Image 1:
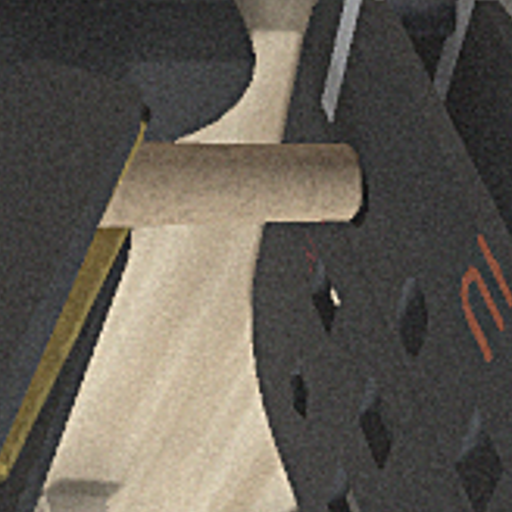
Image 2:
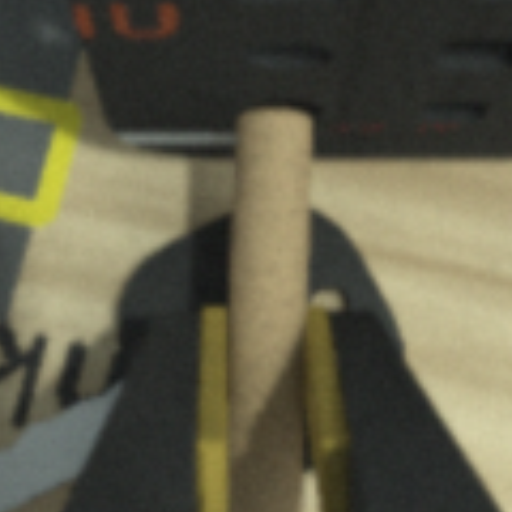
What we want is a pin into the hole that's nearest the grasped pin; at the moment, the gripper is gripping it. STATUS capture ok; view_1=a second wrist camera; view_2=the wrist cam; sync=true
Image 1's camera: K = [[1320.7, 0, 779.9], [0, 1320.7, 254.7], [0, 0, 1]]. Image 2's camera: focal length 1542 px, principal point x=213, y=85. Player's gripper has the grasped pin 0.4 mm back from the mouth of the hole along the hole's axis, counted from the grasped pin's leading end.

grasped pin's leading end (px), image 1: x=351, y=181
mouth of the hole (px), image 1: x=353, y=187
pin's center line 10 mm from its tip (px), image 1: x=236, y=183
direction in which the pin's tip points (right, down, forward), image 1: [0.80, -0.04, 0.60]
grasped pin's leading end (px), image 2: x=274, y=116
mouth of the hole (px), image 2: x=283, y=112
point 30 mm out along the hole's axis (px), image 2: x=287, y=443
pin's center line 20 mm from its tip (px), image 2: x=267, y=333
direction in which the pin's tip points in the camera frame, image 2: [0.04, -0.97, 0.25]
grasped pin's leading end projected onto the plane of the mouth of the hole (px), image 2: x=274, y=112
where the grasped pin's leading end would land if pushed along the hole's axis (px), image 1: x=355, y=181
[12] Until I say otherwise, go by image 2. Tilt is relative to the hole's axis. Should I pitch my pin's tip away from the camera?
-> Yes.
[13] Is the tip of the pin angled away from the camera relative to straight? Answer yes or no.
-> no
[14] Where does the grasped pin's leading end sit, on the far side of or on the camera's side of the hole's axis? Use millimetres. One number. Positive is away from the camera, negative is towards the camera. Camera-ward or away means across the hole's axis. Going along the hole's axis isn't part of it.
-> 0.0
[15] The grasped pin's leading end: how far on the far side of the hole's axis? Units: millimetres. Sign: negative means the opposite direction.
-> 0.0
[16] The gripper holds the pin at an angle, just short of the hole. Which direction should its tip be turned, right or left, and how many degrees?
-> Left, 2 degrees
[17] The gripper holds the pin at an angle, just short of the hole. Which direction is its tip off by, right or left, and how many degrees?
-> Right, 2 degrees
